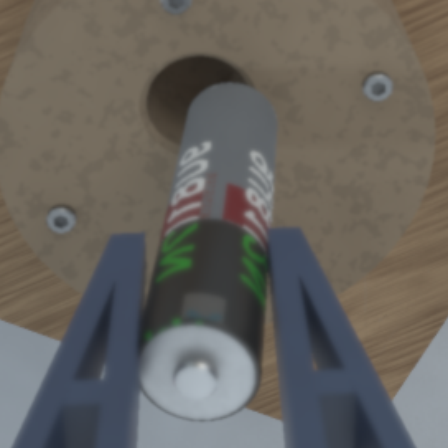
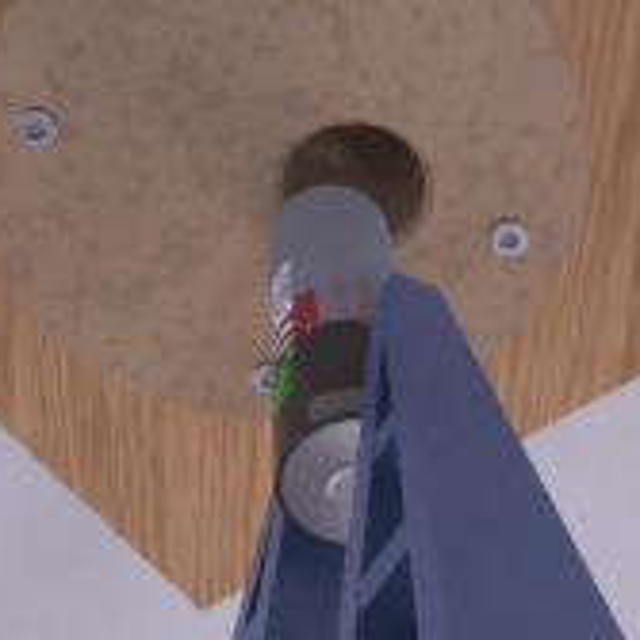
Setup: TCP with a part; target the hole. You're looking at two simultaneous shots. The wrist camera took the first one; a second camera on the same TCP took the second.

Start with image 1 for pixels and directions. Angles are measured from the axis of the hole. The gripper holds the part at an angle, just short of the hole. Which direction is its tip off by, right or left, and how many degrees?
Right, 7 degrees
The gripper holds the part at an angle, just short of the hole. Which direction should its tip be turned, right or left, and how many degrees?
Left, 7 degrees
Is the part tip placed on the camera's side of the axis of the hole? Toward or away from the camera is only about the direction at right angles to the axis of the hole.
no
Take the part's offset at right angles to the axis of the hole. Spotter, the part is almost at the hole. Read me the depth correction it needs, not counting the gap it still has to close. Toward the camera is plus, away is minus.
+1 mm
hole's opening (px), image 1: [198, 106]
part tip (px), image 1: [232, 121]
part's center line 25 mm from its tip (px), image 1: [217, 225]
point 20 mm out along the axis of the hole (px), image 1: [199, 181]
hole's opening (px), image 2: [353, 191]
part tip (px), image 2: [328, 239]
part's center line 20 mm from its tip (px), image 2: [337, 319]
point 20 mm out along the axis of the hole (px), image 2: [355, 283]
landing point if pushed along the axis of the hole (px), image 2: [328, 223]
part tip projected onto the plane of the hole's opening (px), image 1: [231, 108]
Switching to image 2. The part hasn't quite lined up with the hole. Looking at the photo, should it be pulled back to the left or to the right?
It should be pulled back to the right.
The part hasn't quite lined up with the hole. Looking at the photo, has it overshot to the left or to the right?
It has overshot to the left.
